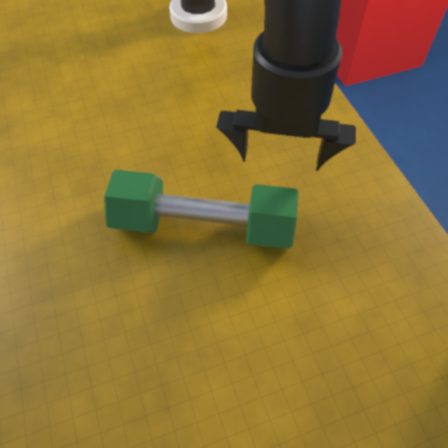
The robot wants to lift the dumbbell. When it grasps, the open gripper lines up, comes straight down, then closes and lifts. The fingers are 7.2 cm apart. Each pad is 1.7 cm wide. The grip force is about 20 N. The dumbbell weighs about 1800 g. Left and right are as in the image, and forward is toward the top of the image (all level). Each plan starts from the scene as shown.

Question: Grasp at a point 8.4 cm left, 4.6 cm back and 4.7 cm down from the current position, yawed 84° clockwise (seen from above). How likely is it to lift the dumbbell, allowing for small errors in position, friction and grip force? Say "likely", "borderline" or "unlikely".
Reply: borderline

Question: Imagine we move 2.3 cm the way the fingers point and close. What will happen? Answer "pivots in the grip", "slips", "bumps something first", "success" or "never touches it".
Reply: never touches it
